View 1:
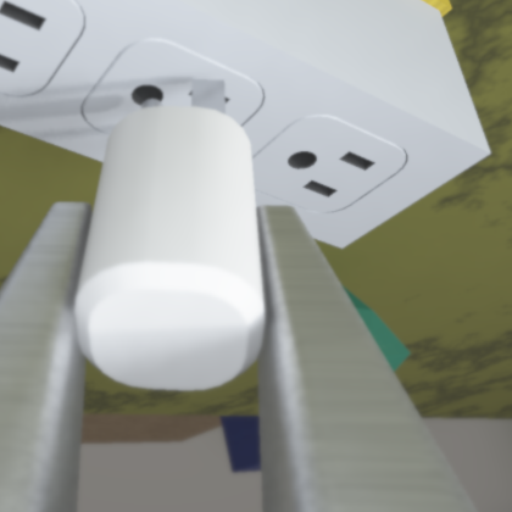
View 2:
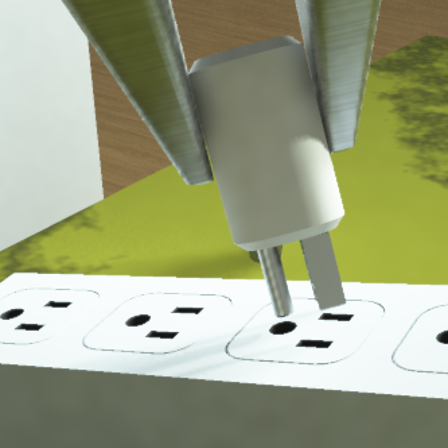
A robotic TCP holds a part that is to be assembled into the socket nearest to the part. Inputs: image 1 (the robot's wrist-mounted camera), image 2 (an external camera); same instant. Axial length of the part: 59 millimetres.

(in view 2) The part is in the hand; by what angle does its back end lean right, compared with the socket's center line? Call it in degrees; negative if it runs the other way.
-4
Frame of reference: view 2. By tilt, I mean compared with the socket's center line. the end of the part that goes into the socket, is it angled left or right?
right
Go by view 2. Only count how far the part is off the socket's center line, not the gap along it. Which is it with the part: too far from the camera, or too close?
Too far from the camera, 3.1 mm.
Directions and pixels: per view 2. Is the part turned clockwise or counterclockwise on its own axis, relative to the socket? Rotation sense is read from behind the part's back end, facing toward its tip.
counterclockwise
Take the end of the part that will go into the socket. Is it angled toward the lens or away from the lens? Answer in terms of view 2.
Toward the lens
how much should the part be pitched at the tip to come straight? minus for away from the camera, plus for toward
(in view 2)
-15°
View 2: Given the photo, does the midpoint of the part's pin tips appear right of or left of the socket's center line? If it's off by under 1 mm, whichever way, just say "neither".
right
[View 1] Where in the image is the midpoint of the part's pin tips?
(181, 108)
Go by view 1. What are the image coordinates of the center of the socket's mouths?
(171, 105)
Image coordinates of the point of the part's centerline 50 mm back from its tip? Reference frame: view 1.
(171, 291)
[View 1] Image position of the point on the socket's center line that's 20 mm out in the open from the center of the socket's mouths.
(172, 183)
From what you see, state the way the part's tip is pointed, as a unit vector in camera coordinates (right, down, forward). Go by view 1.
[0.06, -0.61, 0.79]
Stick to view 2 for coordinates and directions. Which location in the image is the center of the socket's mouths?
(305, 329)
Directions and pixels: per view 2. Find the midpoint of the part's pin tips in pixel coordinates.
(309, 308)
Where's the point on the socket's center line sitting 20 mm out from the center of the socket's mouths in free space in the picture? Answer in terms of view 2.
(289, 250)
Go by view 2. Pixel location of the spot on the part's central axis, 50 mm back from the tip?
(253, 92)
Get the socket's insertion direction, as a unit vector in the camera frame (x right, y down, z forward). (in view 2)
[0.18, 0.85, 0.49]
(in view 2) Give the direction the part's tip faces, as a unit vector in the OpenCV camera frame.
[0.25, 0.94, 0.25]
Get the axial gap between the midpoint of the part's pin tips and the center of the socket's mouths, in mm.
3.5 mm
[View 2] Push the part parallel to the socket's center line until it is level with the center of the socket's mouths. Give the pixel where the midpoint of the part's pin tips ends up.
(312, 321)
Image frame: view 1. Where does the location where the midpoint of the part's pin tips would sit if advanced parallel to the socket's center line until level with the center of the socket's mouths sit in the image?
(181, 96)
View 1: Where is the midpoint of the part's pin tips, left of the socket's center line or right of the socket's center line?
right
